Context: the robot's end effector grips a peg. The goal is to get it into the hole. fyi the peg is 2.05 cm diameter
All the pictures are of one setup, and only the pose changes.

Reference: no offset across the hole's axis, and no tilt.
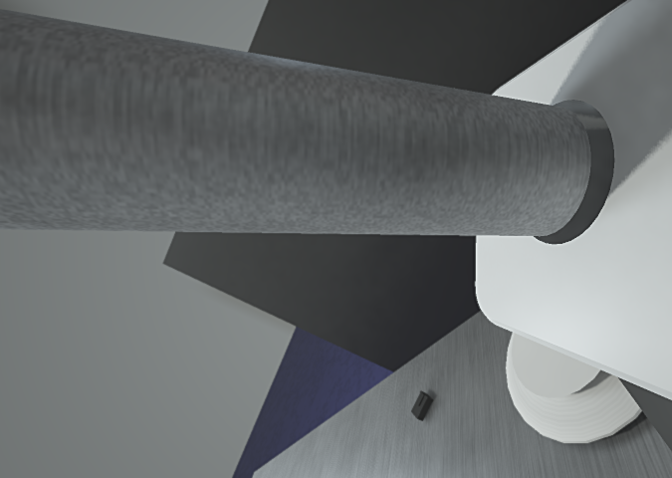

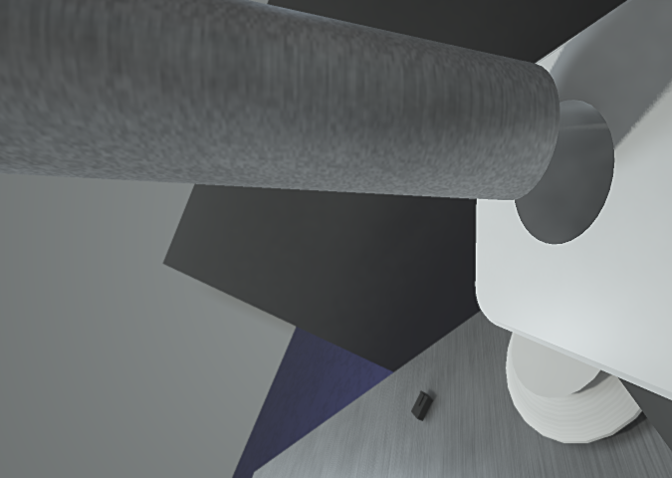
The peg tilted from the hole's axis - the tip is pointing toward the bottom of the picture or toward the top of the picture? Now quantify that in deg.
0°
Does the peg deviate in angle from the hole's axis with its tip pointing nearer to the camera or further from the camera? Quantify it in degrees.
0°
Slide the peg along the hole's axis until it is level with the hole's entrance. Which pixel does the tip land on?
[554, 140]
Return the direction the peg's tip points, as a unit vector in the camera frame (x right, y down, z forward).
[0.93, 0.00, 0.36]

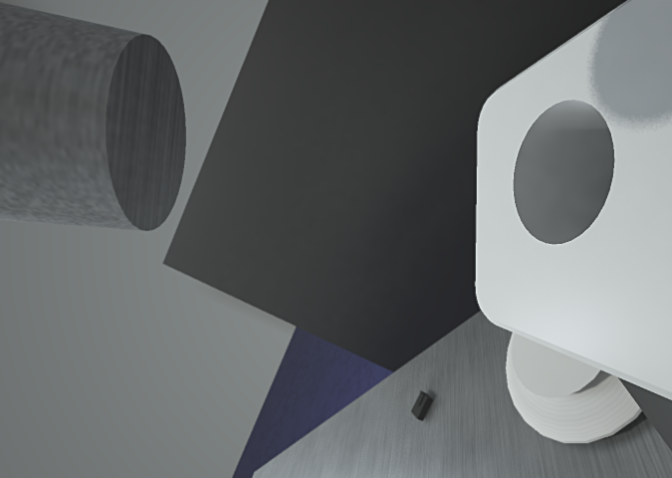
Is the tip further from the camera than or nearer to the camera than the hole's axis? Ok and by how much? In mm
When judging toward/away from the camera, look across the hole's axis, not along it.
0.1 mm nearer
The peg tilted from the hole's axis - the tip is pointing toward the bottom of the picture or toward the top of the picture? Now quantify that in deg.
4° down
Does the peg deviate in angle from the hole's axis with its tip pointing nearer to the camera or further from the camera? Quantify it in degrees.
4° nearer
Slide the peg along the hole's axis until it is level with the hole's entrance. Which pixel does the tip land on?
[554, 174]
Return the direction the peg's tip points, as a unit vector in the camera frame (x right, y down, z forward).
[0.95, 0.08, 0.31]

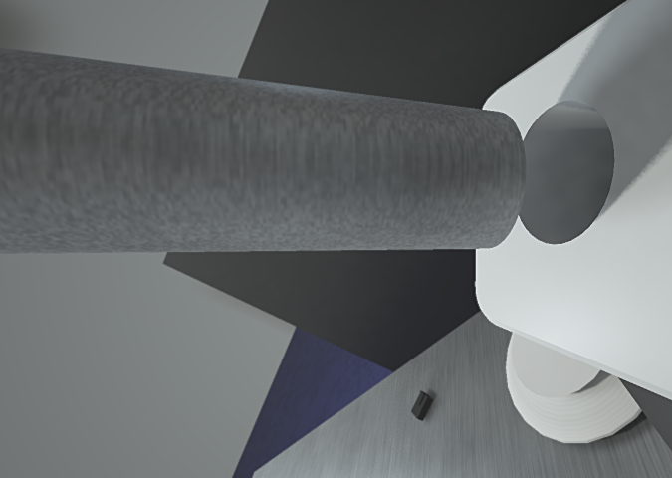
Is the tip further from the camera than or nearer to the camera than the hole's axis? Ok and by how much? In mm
0.0 mm
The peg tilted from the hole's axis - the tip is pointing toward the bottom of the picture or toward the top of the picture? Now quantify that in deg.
1° up
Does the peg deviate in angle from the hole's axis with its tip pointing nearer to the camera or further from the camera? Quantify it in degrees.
2° nearer
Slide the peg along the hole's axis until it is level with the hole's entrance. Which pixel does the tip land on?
[552, 186]
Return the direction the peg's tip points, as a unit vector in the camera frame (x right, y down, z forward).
[0.95, 0.00, 0.32]

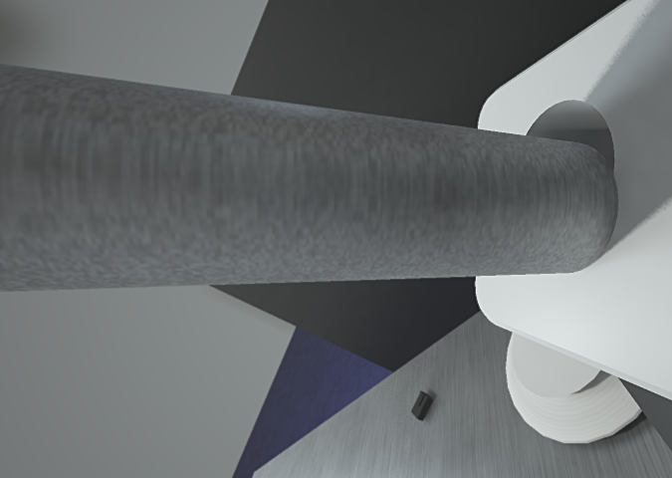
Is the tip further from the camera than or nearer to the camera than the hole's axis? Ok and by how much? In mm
3.1 mm nearer
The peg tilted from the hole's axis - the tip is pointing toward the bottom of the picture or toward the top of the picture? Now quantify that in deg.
0°
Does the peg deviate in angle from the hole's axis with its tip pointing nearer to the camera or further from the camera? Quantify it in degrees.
0°
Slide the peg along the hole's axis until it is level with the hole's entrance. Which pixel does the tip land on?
[563, 208]
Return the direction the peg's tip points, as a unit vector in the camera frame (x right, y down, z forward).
[0.93, 0.01, 0.37]

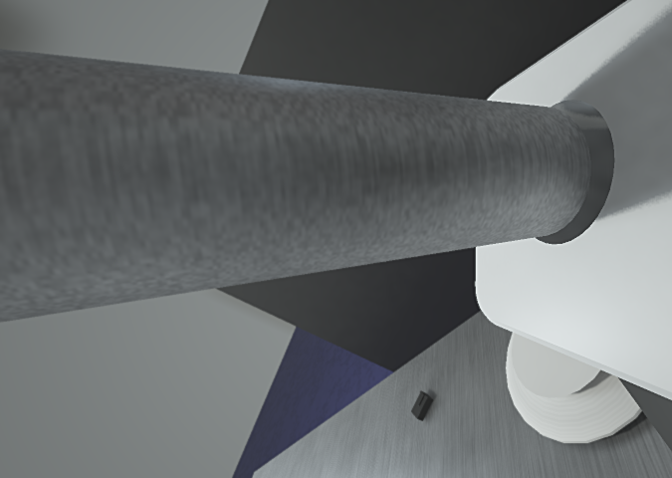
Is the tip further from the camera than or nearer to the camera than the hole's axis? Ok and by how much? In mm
0.4 mm further
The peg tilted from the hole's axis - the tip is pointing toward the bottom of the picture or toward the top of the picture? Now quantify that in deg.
5° up
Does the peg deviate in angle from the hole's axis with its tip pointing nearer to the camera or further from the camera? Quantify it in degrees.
11° further
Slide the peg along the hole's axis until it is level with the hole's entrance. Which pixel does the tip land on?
[552, 175]
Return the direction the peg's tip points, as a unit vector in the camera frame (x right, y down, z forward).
[0.86, -0.12, 0.50]

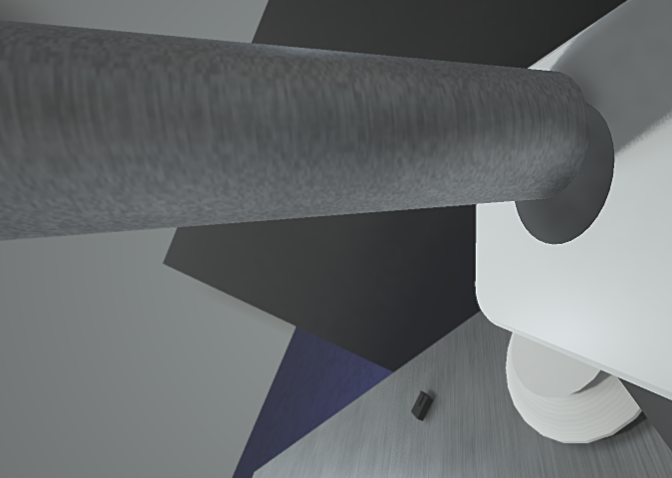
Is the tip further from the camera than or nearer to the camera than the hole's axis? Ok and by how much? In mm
3.7 mm further
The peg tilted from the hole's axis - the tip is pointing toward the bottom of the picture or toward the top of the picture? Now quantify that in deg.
6° up
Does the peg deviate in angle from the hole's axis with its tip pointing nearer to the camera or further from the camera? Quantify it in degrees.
3° further
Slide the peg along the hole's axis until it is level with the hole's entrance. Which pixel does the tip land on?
[546, 138]
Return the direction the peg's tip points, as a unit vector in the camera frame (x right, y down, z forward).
[0.92, -0.11, 0.38]

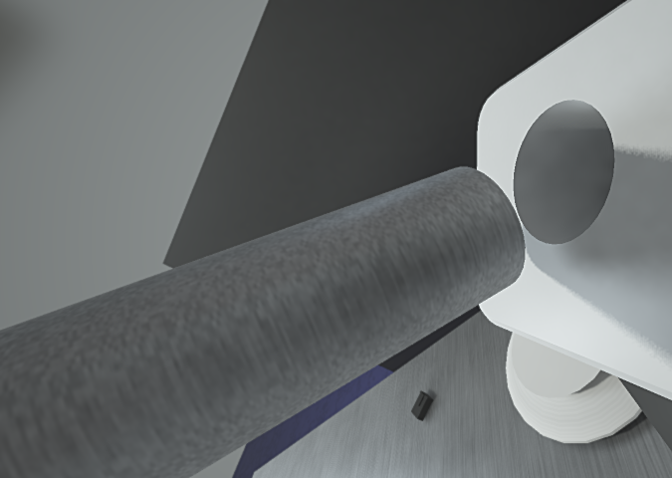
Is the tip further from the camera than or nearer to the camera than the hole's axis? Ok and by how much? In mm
1.8 mm further
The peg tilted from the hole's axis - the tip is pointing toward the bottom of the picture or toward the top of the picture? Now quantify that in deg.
21° up
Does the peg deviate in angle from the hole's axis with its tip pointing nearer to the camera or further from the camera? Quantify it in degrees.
11° further
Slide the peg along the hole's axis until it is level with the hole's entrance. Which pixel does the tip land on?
[541, 230]
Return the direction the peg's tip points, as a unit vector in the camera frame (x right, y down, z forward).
[0.81, -0.37, 0.45]
